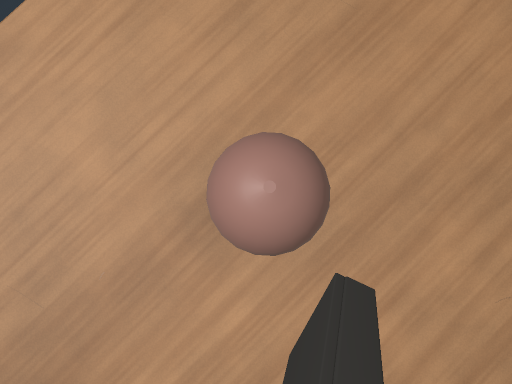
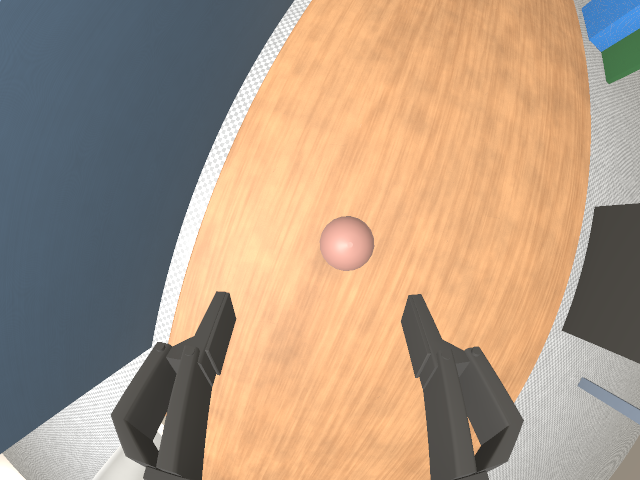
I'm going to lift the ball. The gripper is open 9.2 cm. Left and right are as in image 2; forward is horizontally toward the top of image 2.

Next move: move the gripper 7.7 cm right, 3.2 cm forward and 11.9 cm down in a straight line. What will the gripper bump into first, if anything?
The ball
